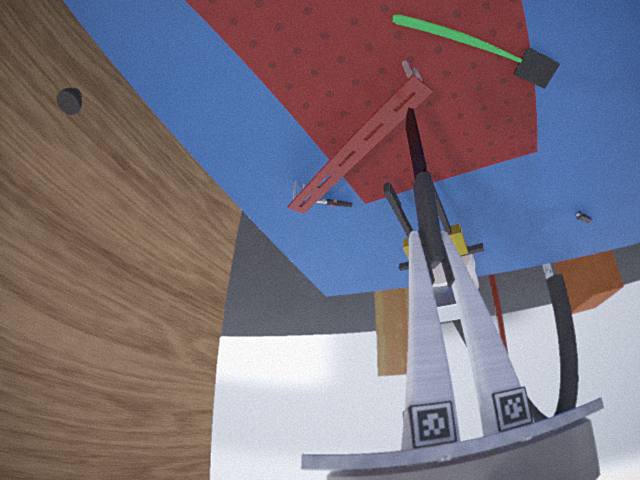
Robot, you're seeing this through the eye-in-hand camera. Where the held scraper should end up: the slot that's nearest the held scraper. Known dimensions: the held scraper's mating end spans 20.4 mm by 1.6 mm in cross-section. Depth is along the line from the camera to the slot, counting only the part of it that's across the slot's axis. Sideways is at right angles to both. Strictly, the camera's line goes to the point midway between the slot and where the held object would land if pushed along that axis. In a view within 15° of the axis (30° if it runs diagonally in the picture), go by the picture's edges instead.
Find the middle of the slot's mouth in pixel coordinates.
[404, 102]

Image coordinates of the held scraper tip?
[407, 111]

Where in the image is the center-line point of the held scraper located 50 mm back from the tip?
[418, 165]

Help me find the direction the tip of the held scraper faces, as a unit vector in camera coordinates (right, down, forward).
[0.02, -0.91, 0.41]

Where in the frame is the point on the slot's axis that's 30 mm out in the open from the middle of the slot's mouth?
[411, 126]

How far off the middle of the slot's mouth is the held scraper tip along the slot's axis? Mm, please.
11.7 mm

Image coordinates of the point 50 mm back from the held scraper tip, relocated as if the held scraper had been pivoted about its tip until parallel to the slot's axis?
[421, 159]

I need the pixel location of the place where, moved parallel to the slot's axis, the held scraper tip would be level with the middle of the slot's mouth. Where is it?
[404, 102]

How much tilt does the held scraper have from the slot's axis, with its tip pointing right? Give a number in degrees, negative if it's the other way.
3

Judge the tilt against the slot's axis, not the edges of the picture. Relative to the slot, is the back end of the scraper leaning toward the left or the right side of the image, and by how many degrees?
Toward the left side, 3 degrees

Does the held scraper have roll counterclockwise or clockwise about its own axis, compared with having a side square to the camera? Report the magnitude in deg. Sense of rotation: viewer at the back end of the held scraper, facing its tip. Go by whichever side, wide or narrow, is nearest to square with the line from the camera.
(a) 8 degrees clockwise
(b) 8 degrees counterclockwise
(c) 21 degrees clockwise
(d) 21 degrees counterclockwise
c

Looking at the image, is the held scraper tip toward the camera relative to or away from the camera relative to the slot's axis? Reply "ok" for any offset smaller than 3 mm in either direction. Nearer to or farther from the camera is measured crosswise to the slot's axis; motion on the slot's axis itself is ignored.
ok

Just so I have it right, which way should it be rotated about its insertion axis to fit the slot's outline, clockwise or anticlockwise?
Clockwise

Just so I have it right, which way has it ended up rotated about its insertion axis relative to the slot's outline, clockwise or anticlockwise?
Anticlockwise

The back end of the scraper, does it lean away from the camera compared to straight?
Yes

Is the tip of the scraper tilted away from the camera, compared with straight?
No

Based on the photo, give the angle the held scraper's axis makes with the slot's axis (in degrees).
7 degrees
